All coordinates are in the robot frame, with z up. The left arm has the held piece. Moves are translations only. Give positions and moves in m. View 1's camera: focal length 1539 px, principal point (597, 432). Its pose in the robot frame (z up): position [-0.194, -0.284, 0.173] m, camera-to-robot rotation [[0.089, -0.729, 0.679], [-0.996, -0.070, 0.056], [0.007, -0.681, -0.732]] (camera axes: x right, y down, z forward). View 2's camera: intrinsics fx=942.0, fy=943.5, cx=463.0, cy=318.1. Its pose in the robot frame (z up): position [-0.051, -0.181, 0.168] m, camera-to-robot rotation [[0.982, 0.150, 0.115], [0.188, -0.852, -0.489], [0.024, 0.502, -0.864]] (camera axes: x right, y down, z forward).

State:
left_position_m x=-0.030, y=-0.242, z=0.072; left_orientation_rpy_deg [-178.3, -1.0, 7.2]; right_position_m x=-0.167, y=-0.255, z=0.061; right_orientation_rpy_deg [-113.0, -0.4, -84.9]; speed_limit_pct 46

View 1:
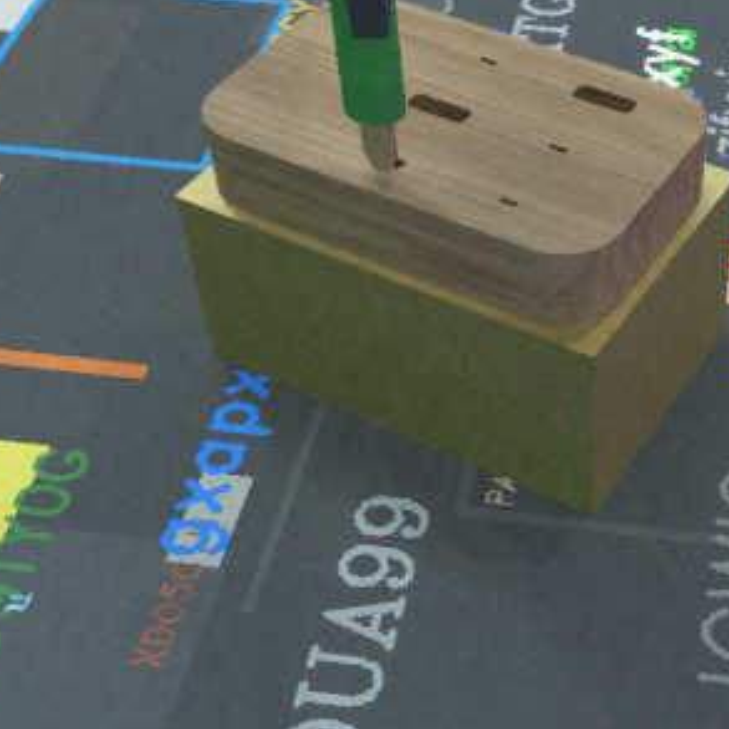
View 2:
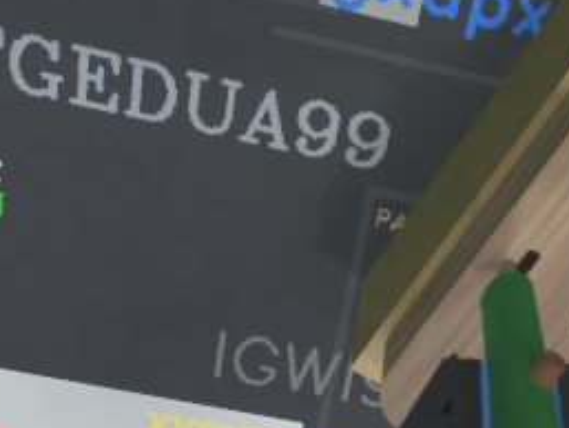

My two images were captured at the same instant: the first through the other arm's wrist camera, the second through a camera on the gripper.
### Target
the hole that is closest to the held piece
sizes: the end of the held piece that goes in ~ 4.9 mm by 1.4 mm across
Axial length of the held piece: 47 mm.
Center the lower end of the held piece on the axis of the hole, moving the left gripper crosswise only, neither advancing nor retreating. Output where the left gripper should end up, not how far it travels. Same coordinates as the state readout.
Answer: x=-0.027, y=-0.242, z=0.072

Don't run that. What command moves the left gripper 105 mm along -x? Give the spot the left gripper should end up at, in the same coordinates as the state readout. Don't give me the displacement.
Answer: x=-0.135, y=-0.242, z=0.072

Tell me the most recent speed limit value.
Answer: 46%
